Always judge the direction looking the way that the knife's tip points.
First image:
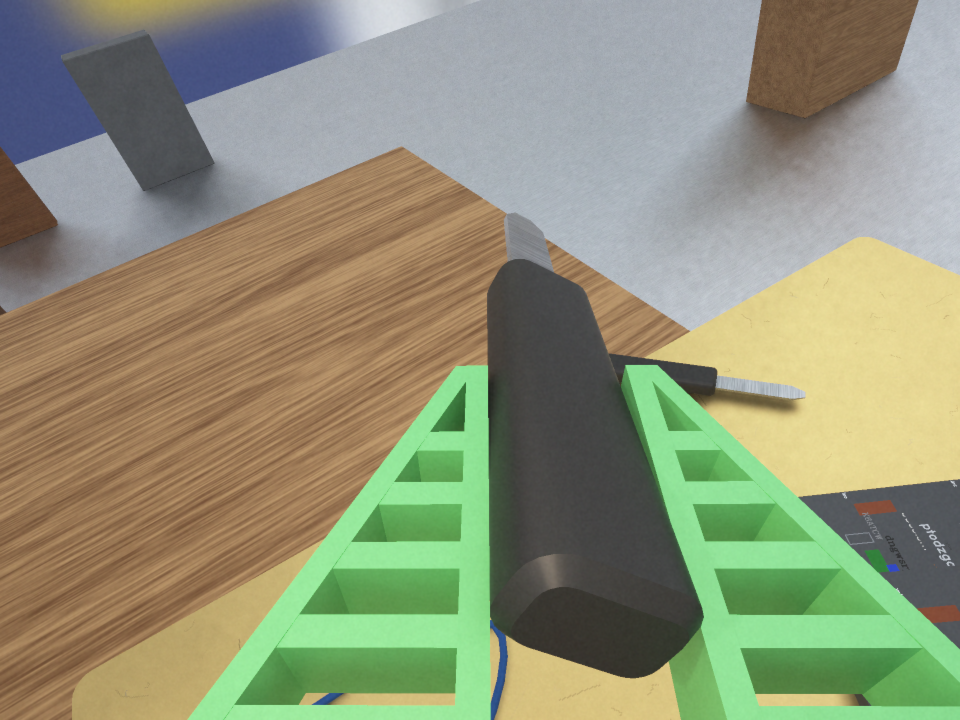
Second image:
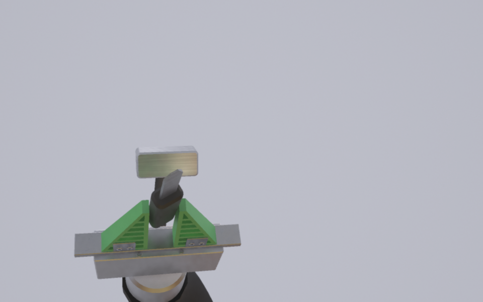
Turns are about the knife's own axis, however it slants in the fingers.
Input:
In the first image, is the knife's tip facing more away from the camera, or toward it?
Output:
away

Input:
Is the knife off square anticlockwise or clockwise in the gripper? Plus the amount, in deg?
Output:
clockwise, 27°
